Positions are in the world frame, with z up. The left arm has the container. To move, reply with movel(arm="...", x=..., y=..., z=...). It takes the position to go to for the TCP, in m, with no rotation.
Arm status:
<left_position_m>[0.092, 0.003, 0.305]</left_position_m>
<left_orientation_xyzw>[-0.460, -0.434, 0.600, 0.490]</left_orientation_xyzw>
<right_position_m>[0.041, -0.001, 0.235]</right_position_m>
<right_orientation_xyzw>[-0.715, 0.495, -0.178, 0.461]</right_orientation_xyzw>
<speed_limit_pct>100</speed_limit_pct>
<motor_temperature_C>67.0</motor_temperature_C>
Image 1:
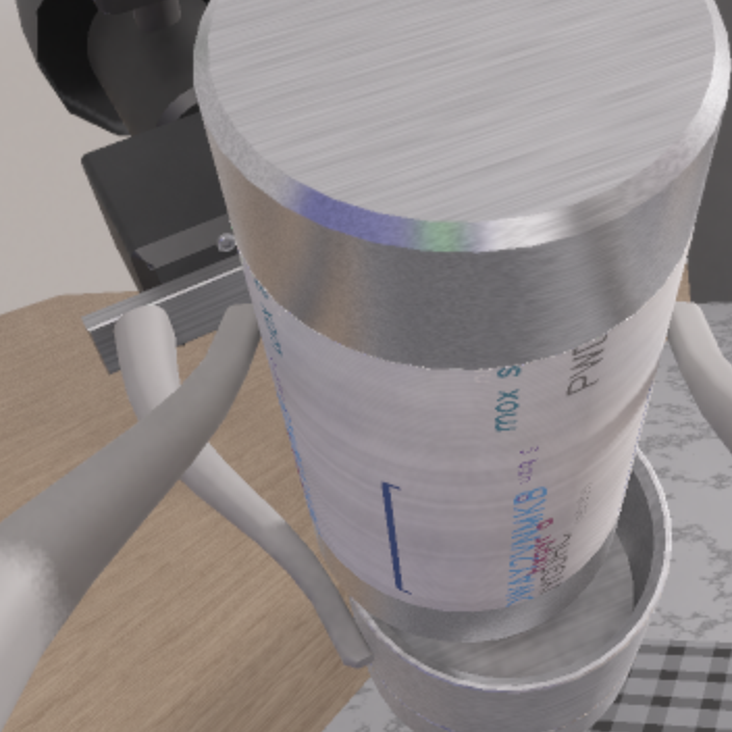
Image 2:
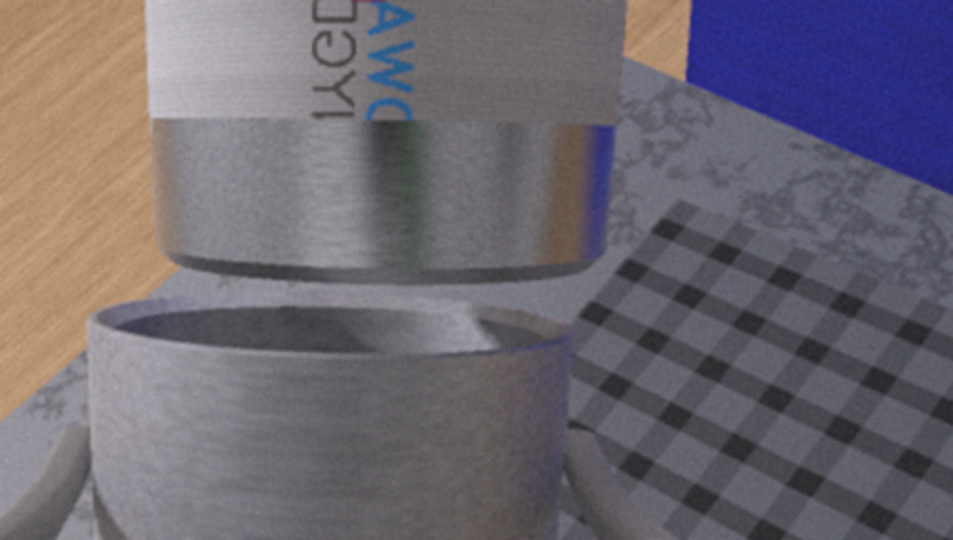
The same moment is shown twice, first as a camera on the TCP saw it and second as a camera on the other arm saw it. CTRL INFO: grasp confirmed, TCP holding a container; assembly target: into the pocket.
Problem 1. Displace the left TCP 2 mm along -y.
movel(arm="left", x=0.092, y=0.001, z=0.305)
